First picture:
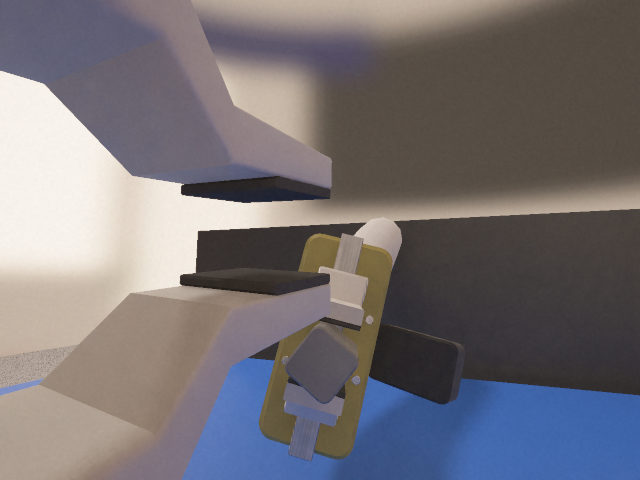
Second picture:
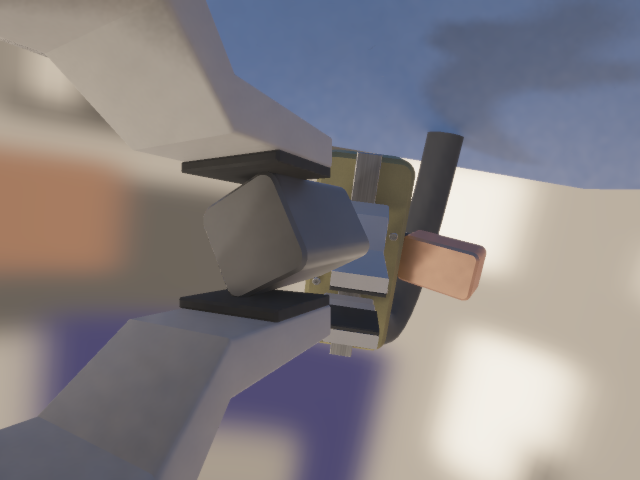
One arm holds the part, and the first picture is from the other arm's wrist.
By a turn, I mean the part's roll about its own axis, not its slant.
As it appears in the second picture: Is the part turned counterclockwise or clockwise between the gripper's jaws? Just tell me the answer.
Counterclockwise
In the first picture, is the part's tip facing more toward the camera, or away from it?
Toward
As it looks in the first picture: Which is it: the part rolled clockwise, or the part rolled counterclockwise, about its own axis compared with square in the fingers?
Clockwise
